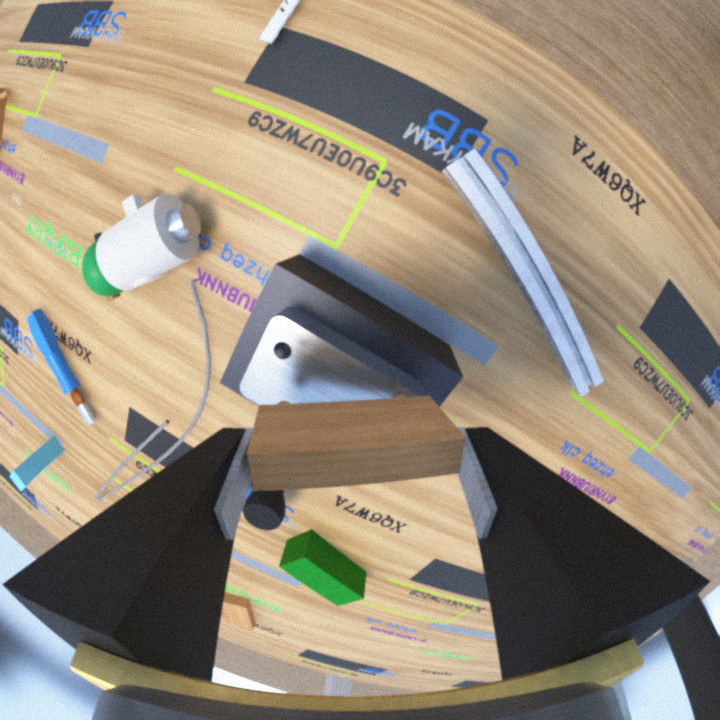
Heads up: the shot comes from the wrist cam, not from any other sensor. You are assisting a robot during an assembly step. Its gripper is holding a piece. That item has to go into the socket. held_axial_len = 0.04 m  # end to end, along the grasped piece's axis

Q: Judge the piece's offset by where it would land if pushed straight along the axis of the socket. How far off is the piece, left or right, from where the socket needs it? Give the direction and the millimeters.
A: 6.3 mm right
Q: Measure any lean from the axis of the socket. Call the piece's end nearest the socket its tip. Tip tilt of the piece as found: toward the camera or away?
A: As found, the tip is tilted 10° away from the camera.
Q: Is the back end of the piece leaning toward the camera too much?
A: Yes
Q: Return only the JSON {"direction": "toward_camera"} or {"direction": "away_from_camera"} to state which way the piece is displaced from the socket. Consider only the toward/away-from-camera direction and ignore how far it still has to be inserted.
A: {"direction": "away_from_camera"}
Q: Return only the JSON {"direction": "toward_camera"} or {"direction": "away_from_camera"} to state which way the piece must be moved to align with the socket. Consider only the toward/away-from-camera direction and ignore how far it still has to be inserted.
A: {"direction": "toward_camera"}
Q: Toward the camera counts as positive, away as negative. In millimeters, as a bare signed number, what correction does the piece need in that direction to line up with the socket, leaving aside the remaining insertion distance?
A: 5.3
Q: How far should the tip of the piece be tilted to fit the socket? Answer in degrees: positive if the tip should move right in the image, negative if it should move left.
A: +11°
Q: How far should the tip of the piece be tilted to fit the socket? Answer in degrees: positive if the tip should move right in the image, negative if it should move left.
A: +11°
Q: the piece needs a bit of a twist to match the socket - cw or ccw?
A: cw
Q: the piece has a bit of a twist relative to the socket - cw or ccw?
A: ccw
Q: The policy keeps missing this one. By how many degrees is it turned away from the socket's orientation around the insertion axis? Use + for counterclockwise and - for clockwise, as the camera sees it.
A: 30°
